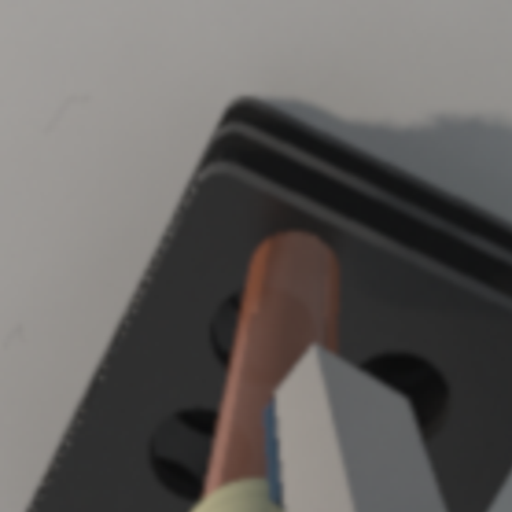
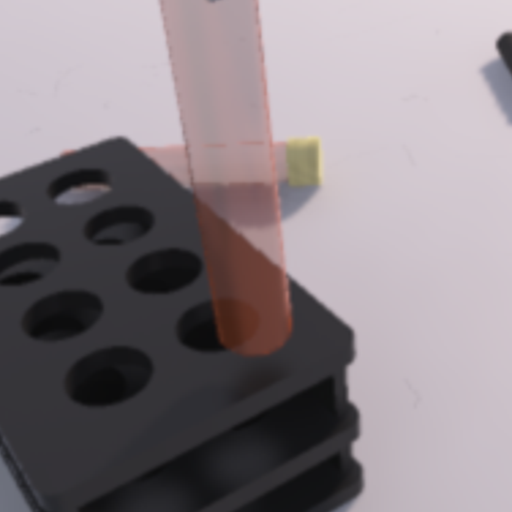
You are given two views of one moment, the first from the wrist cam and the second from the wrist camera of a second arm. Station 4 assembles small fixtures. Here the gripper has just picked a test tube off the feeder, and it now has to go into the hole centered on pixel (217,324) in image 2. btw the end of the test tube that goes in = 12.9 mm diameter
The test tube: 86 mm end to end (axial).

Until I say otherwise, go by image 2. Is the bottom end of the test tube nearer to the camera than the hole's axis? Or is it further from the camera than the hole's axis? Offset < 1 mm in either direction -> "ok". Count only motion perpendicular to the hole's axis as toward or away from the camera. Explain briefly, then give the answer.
Image 2: leading end at (255, 333), hole at (217, 324)
Image 1: leading end at (294, 272), hole at (263, 336)
Let g be the gap along the axis, d the offset away from image 2's camera, and s the offset to the right in image 2
s ≈ 6.7 mm
In image 2 it looks -2.9 mm out along the axis: 0.78 g + 0.62 d - 0.02 s = -2.9
In image 1 it looks 2.9 mm across the axis (right is positive): -0.64 d - 0.77 s = 2.9
Solving: g = 6.5 mm, d = -12.6 mm
So: Nearer
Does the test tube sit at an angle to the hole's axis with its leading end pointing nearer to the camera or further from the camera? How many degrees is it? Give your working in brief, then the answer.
If it were straight, the test tube would be seen about 51° from end-on
It's seen about 49° from end-on
Its rear end leans 51 - 49 = 2° nearer to the camera, so its leading end points further from the camera
So: 2° further
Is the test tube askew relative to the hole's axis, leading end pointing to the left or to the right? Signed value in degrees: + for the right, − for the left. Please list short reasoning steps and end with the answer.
Leading end at (255, 333)
50 mm back along its center line: (218, 65)
If it were straight, that would be at (211, 61)
The difference has a component of 5.2 px to the right
At about 7.19 px/mm, that's 5.2 / 7.19 = 0.7 mm
Its rear end leans asin(0.7 / 50) = 1° that way, so its leading end points to the left
So: -1
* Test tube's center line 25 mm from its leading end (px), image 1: (287, 340)
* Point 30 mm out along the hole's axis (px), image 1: (245, 432)
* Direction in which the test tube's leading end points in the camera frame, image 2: [0.06, 0.73, 0.68]
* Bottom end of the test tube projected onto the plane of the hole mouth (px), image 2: (260, 360)
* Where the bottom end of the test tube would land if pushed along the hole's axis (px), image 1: (297, 255)
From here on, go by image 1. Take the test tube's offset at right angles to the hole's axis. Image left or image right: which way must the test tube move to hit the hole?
Image left
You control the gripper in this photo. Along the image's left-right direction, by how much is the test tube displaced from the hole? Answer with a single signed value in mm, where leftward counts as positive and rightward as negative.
-3.1 mm
